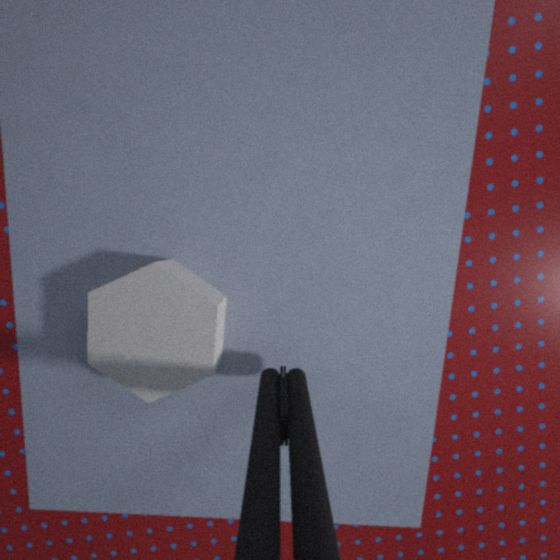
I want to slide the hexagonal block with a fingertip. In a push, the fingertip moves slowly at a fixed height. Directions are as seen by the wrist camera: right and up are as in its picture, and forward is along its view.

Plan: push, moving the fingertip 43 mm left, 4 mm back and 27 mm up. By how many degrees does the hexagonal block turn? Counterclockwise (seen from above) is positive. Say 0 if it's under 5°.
11
